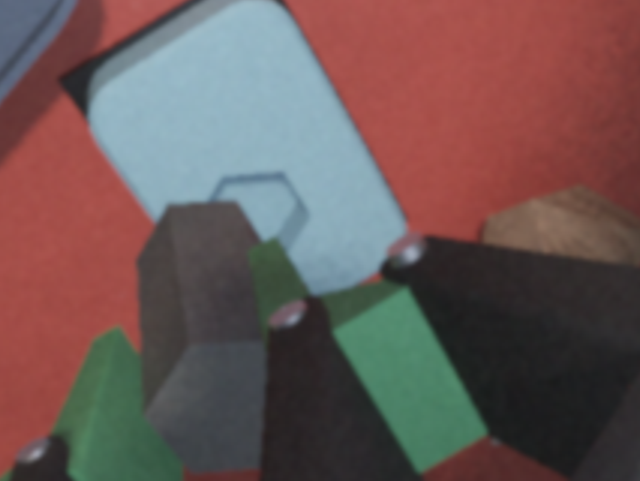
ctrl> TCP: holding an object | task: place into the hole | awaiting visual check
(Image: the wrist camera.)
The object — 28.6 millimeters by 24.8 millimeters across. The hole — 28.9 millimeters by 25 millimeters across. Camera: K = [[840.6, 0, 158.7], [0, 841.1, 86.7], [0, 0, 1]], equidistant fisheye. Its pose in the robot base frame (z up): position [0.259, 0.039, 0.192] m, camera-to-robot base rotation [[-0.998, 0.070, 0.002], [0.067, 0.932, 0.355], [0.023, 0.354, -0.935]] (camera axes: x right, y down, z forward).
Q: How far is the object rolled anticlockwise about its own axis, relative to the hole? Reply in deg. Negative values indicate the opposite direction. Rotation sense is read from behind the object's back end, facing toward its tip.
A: 0
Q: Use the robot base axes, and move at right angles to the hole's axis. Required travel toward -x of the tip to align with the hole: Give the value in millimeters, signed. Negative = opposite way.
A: 15
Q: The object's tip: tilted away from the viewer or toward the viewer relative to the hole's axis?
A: Away
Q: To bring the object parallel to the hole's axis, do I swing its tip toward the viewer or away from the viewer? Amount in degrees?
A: 5 degrees toward
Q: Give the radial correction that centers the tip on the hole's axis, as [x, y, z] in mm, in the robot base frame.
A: [-14.5, 4.5, -0.9]
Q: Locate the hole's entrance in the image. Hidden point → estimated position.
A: [252, 221]
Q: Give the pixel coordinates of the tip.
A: [203, 255]
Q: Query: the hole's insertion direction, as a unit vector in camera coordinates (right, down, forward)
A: [-0.09, -0.31, 0.95]
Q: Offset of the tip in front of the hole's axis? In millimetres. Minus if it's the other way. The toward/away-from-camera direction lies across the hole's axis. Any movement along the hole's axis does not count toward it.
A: 8
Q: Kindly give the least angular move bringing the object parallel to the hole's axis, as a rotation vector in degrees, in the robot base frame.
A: [-4, -2, 0]
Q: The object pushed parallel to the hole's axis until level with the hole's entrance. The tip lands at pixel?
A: [190, 211]
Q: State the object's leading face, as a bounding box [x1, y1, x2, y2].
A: [139, 200, 266, 307]
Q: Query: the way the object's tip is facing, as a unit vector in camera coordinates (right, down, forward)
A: [-0.05, -0.25, 0.97]
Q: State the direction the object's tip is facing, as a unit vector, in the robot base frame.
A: [0.03, 0.11, -0.99]
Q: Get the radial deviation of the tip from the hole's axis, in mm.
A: 15
